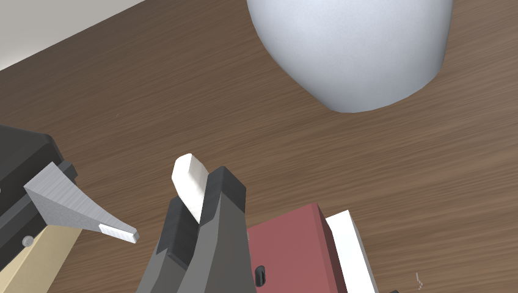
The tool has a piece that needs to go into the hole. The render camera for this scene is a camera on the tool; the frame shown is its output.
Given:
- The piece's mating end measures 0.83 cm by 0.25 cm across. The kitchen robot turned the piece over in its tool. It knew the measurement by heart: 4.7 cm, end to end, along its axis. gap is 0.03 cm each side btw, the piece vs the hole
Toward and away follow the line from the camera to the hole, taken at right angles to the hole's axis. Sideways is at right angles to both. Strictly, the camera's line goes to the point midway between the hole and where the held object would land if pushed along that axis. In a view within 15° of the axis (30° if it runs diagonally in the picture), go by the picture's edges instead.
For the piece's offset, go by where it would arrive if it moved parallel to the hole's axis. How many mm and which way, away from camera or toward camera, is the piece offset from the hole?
7.8 mm away from the camera.
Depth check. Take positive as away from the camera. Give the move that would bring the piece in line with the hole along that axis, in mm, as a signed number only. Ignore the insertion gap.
-7.8
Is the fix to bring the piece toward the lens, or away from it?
Toward the lens, 7.8 mm.
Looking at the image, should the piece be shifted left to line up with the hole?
No
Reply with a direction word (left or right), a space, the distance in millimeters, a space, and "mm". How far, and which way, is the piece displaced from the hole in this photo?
left 0.9 mm
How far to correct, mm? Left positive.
-0.9 mm
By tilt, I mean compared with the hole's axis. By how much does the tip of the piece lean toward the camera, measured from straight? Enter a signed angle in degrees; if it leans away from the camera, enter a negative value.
-2.3°
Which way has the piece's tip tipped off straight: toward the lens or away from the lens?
Away from the lens, by 2.3°.
